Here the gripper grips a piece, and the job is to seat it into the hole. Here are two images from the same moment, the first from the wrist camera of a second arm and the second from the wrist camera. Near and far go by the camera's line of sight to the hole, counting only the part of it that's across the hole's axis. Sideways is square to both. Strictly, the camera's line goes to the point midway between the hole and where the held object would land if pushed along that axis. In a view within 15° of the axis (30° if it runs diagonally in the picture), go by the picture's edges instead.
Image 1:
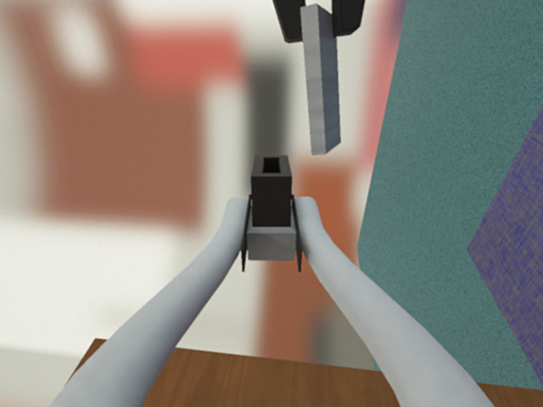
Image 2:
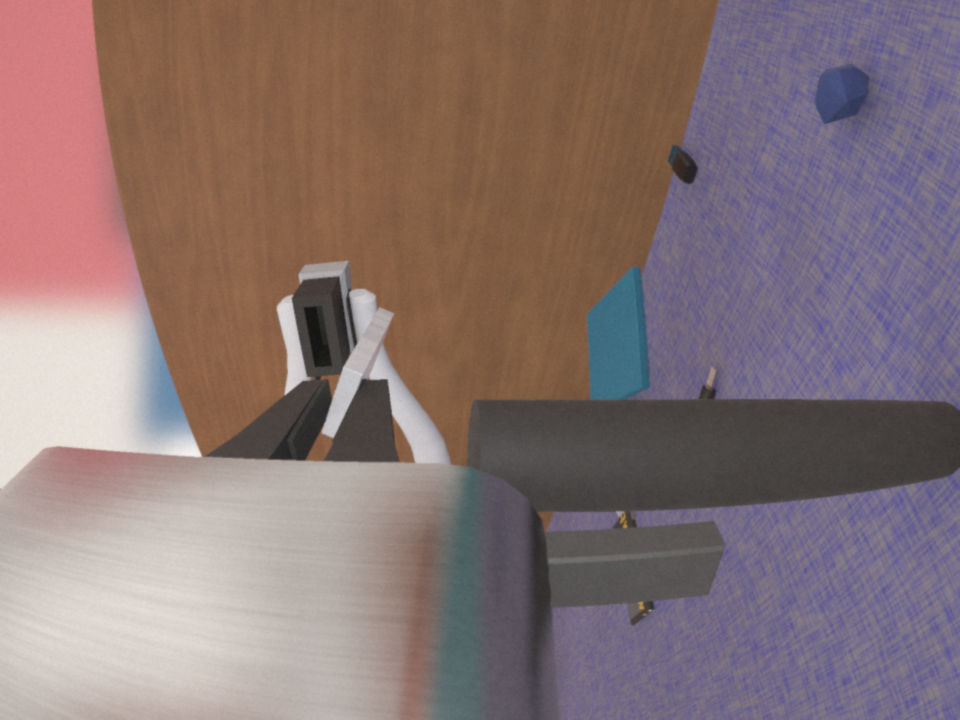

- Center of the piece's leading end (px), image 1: [327, 148]
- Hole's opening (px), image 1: [271, 164]
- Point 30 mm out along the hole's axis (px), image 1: [271, 59]
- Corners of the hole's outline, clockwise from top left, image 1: [263, 157], [279, 157], [280, 173], [262, 173]
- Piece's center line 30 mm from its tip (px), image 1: [321, 40]
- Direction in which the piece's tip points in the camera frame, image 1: [0.12, 0.93, 0.34]
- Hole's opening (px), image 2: [318, 337]
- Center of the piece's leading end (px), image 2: [376, 338]
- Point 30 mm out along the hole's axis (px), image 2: [296, 390]
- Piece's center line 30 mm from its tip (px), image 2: [348, 390]
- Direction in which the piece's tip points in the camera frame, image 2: [0.03, -0.42, 0.91]
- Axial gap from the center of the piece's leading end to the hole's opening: 5.0 mm
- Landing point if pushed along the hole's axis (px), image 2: [377, 331]
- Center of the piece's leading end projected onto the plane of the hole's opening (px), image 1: [326, 164]

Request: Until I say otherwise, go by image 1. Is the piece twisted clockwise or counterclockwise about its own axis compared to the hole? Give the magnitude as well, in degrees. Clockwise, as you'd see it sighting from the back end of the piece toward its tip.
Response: Clockwise, 26°

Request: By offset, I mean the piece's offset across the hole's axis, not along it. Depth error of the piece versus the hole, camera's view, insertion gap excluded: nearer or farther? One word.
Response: farther

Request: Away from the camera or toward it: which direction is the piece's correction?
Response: Toward the camera.

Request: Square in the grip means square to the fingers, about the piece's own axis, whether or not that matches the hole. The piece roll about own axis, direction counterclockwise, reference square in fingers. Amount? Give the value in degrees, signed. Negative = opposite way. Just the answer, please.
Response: -26

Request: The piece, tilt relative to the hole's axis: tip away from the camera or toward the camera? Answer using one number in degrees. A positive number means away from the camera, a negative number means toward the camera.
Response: -2

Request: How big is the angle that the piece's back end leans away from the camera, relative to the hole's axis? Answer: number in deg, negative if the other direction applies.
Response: 2

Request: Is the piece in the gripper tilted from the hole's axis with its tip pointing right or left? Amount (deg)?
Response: Right, 7°

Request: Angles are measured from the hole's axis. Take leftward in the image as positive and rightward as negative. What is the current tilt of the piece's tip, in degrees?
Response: -7°

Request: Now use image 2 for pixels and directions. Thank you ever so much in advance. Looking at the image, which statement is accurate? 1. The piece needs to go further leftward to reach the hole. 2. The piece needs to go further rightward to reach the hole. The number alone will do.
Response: 1
